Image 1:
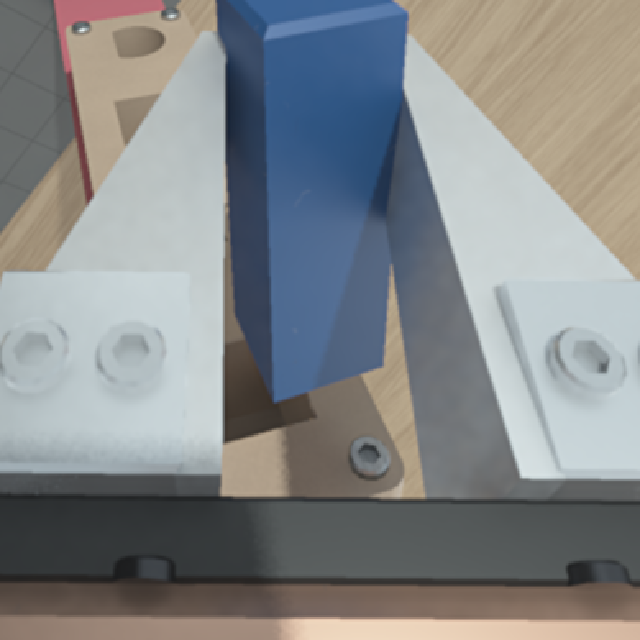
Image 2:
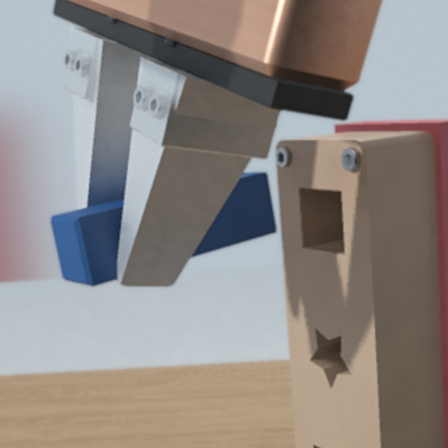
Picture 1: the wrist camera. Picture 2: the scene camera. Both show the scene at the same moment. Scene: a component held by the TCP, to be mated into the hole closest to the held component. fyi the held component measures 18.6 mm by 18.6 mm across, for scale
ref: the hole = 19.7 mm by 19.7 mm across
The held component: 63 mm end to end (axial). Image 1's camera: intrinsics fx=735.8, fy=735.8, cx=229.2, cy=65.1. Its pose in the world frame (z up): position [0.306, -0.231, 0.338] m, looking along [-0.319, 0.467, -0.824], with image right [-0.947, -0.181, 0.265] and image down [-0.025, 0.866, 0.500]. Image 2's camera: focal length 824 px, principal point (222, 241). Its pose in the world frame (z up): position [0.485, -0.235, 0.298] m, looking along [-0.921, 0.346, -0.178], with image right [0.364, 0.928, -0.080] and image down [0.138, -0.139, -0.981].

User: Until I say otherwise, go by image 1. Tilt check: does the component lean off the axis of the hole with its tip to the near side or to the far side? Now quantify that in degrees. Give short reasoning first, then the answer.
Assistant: If it were straight, the component would be seen about 38° from end-on
It's seen about 42° from end-on
Its tail end leans 42 - 38 = 4° to the far side, so its tip points to the near side
So: near side, 4°

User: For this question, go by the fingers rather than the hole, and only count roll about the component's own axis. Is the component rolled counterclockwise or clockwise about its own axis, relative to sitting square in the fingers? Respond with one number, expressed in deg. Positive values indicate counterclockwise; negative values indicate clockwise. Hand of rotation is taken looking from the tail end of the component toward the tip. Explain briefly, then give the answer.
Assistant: Across its tip, its midline runs from (259, 359) to (350, 330)
Square in the fingers, that would run from (256, 346) to (354, 342)
So it's rolled about 18° counterclockwise
So: 18

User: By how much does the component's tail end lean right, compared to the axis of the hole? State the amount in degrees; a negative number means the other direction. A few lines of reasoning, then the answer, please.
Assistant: Tip at (305, 344)
50 mm back along its center line: (305, 81)
If it were straight, that would be at (314, 95)
The difference has a component of 7.3 px left
At about 7.57 px/mm, that's 7.3 / 7.57 = 1.0 mm
Its tail end leans asin(1.0 / 50) = 1° that way, so its tip points right
So: -1

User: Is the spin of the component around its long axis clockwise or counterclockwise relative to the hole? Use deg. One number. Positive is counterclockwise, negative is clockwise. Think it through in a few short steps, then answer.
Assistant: Across its tip, its midline runs from (259, 359) to (350, 330)
Matched to the hole, that would run from (258, 356) to (351, 333)
So it's rolled about 3° counterclockwise
So: 3

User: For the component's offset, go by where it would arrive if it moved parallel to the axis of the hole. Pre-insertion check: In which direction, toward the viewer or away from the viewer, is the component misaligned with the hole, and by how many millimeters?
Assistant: Toward the viewer, 5.3 mm

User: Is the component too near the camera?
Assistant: Yes

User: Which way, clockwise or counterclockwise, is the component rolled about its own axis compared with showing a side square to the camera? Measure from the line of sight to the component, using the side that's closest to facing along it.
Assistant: counterclockwise

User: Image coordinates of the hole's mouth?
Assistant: (246, 383)

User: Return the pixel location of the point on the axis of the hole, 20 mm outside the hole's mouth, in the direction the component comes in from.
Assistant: (244, 311)

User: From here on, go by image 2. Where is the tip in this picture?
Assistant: (256, 201)

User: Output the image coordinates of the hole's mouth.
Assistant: (321, 220)

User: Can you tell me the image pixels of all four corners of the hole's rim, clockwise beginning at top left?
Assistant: (299, 188), (340, 191), (344, 255), (303, 248)

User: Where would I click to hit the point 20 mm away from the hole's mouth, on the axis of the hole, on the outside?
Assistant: (270, 231)

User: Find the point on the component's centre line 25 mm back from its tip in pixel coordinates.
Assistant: (188, 219)

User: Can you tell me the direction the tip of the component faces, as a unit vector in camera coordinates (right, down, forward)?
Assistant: [0.82, -0.24, 0.52]

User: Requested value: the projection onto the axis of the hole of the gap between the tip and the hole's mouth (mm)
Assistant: 18.4 mm

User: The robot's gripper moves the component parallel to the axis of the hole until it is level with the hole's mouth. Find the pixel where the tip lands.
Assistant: (302, 193)

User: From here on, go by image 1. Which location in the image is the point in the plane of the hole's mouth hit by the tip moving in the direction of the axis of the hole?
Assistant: (303, 411)

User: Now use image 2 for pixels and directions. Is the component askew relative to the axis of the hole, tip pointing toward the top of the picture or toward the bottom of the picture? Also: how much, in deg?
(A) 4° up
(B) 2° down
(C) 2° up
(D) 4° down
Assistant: A

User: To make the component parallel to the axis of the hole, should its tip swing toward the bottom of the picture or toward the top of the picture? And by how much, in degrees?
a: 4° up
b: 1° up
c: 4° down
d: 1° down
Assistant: c
